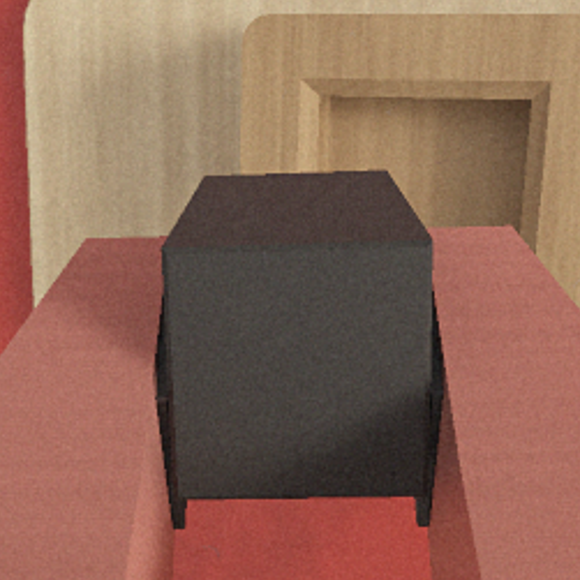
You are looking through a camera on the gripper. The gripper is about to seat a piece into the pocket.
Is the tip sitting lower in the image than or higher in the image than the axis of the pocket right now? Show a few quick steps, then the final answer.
Tip at (296, 263), pocket at (414, 206)
Gap along the axis ≈ 24.1 mm
Pushed straight in, it lands at (341, 230)
Its miss has a component of 26.0 px toward the bottom of the picture
Scale that way ≈ 8.88 px/mm
Offset = 26.0 / 8.88 = 2.9 mm
So: Lower
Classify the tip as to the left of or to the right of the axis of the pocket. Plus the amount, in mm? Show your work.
Tip at (296, 263), pocket at (414, 206)
Gap along the axis ≈ 24.1 mm
Pushed straight in, it lands at (341, 230)
Its miss has a component of 72.3 px to the left
Scale that way ≈ 8.73 px/mm
Offset = 72.3 / 8.73 = 8.3 mm
So: Left, 8.3 mm
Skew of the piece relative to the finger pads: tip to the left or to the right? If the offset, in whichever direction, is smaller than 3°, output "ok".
ok
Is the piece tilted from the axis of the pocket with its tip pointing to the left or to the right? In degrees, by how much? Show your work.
Tip at (296, 263)
30 mm back along its center line: (297, 330)
If it were straight, that would be at (212, 324)
The difference has a component of 82.7 px to the right
At about 12.66 px/mm, that's 82.7 / 12.66 = 6.5 mm
Its back end leans asin(6.5 / 30) = 13° that way, so its tip points to the left
So: Left, 13°
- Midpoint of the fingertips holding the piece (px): (296, 296)
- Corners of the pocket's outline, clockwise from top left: (316, 96), (530, 100), (512, 315), (309, 303)
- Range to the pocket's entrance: 15.0 cm
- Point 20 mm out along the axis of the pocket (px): (388, 230)
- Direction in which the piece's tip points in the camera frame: [0.07, -0.33, 0.94]
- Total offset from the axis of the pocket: 8.8 mm
